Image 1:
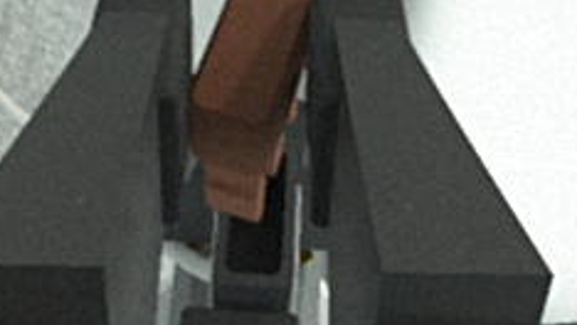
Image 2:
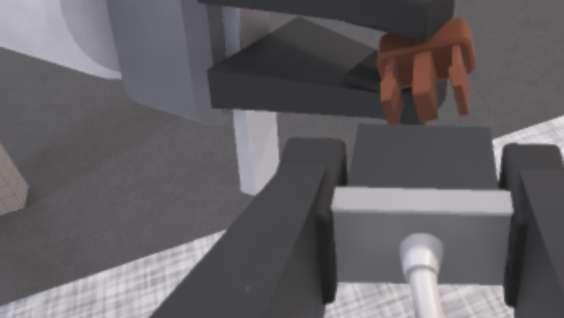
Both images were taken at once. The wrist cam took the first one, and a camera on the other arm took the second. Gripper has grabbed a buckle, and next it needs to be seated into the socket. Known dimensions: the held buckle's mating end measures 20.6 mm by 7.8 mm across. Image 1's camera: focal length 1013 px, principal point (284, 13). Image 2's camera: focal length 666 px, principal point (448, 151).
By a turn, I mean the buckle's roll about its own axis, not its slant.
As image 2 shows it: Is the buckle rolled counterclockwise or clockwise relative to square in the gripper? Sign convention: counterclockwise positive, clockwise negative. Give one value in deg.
17

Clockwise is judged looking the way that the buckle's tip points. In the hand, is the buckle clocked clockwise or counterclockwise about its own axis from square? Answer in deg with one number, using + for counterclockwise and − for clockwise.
-17

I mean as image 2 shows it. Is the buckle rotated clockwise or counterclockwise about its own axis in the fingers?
counterclockwise

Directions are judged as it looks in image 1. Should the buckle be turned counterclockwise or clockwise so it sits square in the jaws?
counterclockwise
